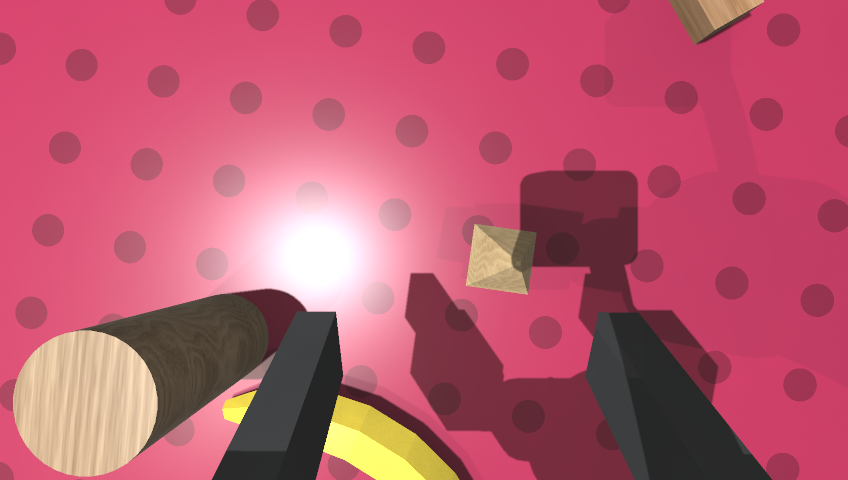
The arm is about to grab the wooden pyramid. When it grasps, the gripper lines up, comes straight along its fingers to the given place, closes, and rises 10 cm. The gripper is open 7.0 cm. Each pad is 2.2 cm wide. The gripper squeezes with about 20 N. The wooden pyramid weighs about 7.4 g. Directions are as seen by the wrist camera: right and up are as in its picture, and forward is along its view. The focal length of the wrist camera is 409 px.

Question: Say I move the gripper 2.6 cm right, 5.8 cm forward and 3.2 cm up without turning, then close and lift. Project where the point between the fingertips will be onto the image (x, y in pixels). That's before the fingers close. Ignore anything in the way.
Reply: [511, 230]

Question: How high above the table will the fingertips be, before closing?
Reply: 2.5 cm

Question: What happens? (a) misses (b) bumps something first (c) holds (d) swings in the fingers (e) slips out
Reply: c
